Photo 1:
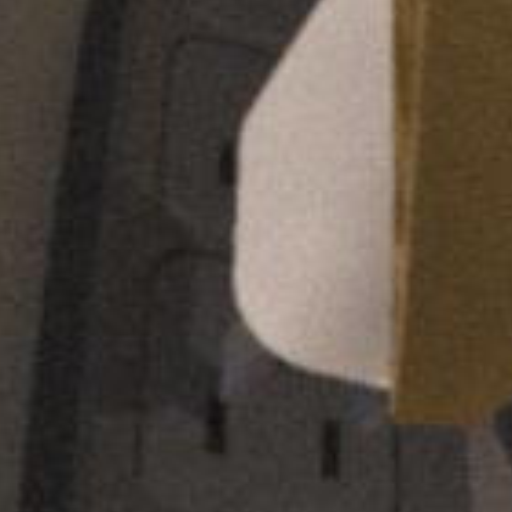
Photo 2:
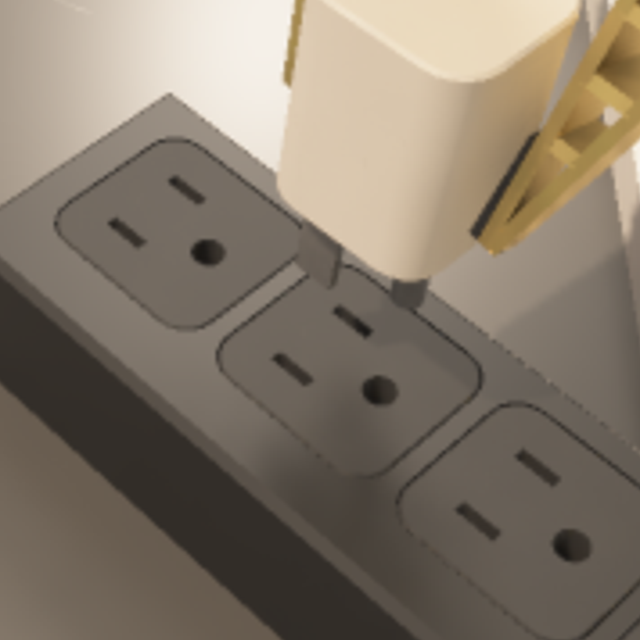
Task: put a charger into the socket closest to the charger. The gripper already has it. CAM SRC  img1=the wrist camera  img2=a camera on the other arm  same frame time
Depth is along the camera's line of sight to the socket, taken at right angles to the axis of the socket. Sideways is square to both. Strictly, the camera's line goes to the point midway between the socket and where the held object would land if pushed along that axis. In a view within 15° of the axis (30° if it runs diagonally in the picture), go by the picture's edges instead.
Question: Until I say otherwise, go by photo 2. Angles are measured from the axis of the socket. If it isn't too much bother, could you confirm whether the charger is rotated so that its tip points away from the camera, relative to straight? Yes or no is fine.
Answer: No
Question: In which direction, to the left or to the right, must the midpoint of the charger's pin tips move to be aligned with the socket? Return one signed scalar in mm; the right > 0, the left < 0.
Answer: -0.3
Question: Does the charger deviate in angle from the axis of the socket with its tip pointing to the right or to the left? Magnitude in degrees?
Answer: 0°
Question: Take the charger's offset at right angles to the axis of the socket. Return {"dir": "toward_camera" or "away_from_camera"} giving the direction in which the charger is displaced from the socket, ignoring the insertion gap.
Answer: {"dir": "away_from_camera"}
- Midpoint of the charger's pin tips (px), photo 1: x=297, y=336
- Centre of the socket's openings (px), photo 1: x=276, y=392
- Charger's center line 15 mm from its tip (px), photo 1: x=374, y=252
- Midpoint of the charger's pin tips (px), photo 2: x=373, y=274
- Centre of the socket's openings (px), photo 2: x=349, y=366
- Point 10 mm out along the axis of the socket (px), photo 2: x=359, y=323
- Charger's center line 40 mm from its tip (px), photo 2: x=429, y=48
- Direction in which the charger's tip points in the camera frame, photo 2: [-0.03, 0.55, 0.83]
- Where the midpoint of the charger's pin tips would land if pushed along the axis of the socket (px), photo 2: x=358, y=339
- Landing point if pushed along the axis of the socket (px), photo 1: x=235, y=404
